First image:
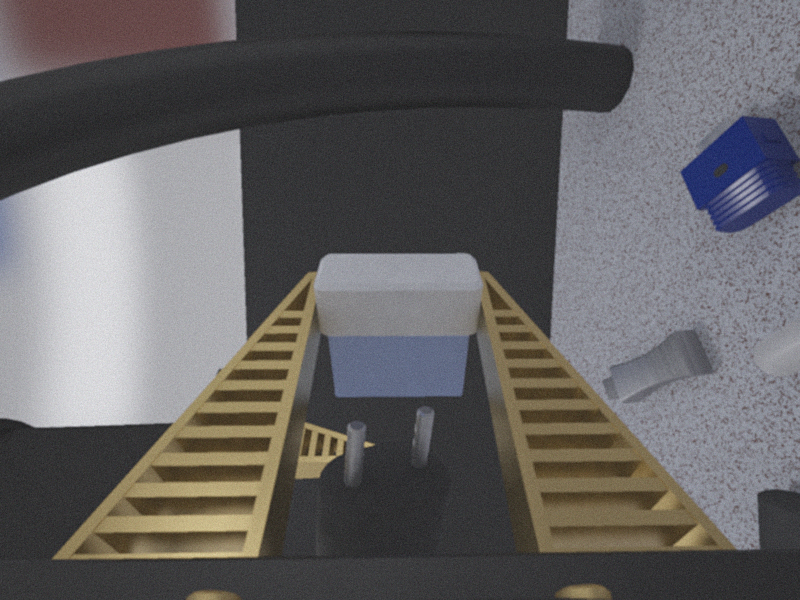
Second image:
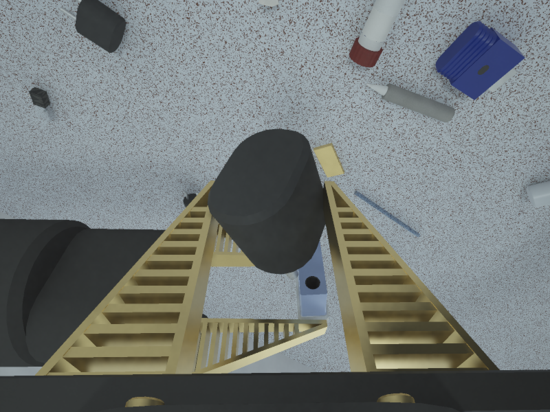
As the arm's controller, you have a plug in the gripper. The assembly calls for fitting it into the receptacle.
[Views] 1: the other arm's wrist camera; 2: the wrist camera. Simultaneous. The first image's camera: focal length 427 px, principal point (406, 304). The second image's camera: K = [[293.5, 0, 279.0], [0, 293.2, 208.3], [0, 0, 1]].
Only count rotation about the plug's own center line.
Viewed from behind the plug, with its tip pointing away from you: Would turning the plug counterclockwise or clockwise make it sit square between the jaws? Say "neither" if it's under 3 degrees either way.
Counterclockwise
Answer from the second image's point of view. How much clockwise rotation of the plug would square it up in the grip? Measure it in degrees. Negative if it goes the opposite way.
-24
